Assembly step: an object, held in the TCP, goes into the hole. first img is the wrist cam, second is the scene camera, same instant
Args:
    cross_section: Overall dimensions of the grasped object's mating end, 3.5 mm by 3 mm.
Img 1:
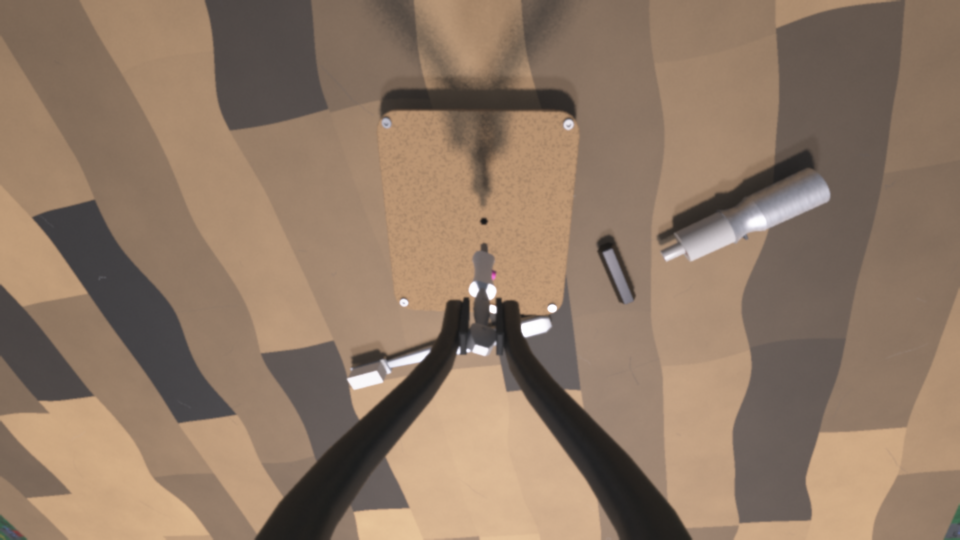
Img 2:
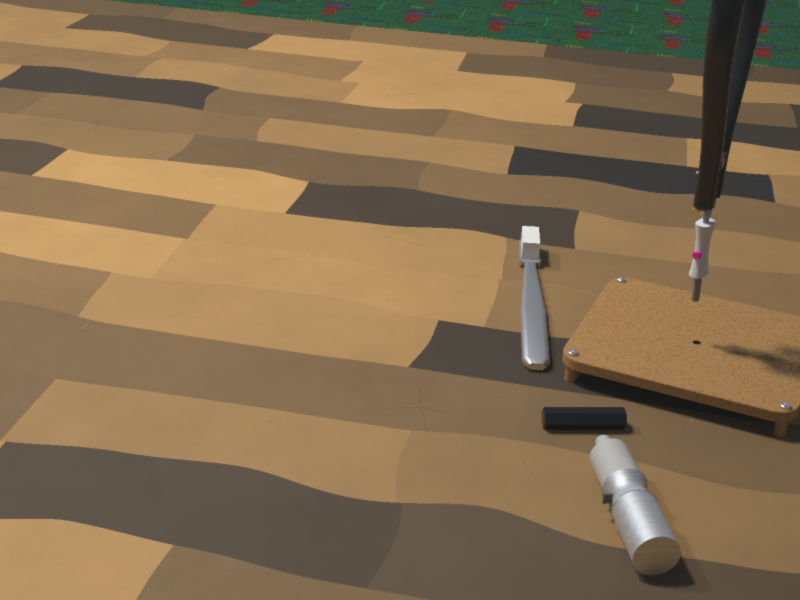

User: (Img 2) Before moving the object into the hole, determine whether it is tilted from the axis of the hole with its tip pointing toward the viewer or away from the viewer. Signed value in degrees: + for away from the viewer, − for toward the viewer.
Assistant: 2.8
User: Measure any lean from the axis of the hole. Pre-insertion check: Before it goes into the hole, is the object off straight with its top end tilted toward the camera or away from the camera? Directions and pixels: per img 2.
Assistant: Its top end is tilted 2.8° toward the camera.
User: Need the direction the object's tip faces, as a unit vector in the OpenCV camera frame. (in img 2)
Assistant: [0.01, 0.86, 0.51]
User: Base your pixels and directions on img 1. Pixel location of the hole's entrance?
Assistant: (484, 221)
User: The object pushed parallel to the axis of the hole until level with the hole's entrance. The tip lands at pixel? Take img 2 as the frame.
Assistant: (688, 342)
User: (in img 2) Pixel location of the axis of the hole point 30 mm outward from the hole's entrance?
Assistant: (706, 284)
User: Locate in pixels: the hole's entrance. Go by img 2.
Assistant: (696, 342)
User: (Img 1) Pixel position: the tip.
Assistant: (484, 245)
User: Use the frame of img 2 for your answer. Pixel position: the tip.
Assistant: (695, 300)
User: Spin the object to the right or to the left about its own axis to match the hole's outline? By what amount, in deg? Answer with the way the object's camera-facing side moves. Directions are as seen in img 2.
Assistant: Unclear from this view: probably between 6.0 deg left and 28.0 deg right. I'd look again from closer, or from another side.
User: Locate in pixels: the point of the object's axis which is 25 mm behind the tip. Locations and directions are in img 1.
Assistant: (483, 271)
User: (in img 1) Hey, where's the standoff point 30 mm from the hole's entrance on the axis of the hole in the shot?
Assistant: (479, 244)
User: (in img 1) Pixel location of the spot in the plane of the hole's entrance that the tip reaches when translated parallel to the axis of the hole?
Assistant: (487, 228)
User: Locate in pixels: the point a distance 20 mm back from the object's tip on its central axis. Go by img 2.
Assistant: (700, 261)
